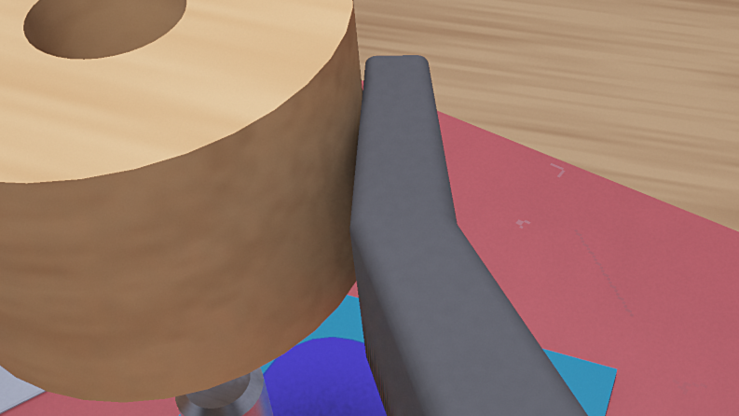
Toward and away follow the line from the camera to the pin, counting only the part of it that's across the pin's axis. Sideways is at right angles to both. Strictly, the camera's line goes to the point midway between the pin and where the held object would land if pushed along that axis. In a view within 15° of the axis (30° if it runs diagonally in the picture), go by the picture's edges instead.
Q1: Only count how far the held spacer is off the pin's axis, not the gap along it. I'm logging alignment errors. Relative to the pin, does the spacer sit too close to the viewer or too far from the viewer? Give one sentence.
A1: It sits too far from the viewer.
